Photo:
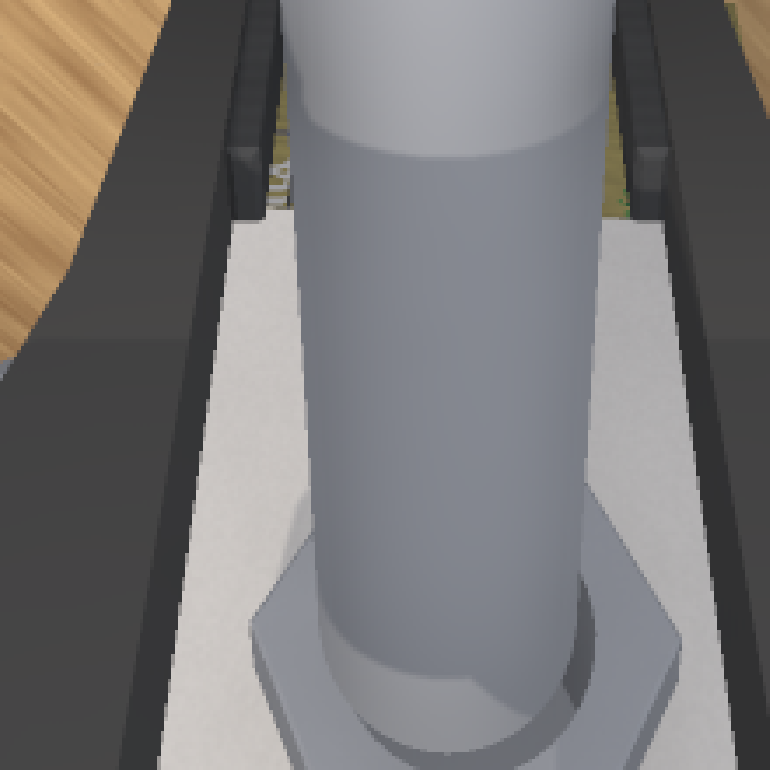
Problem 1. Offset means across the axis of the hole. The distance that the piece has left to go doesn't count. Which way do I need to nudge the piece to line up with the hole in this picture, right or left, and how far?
Right, 2 mm
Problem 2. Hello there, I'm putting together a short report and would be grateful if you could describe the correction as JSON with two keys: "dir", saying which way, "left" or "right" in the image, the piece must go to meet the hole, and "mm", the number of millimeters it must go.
{"dir": "right", "mm": 2}
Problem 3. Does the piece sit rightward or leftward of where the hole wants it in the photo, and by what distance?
Leftward, 2 mm
